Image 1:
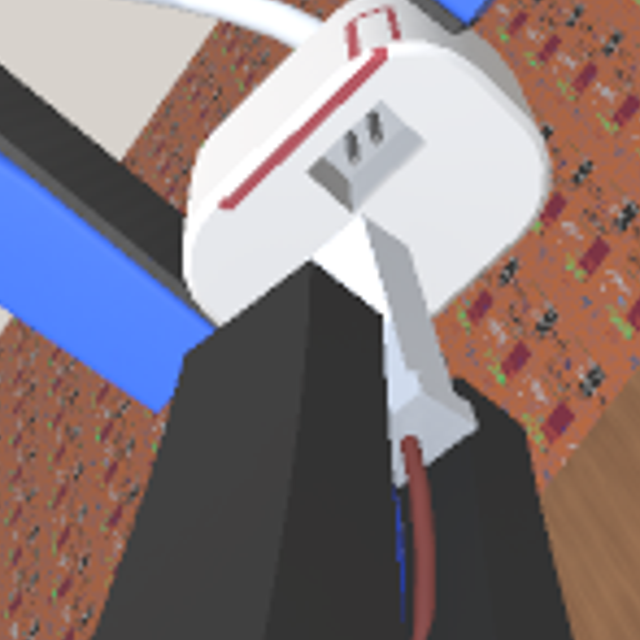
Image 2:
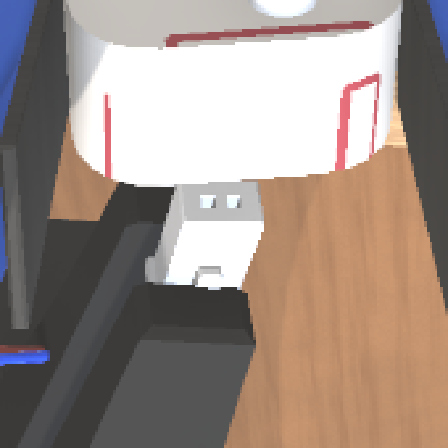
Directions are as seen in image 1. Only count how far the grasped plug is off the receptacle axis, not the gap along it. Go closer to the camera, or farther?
Closer.
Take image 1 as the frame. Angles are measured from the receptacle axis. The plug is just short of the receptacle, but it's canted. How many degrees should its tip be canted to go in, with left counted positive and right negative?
-6°
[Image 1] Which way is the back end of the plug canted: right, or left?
It's canted right.
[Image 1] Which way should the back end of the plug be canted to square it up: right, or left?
It should be canted left.
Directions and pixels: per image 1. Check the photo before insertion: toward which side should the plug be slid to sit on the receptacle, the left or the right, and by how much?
The right, 3 mm
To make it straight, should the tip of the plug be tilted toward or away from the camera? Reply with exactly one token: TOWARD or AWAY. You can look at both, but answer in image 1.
AWAY
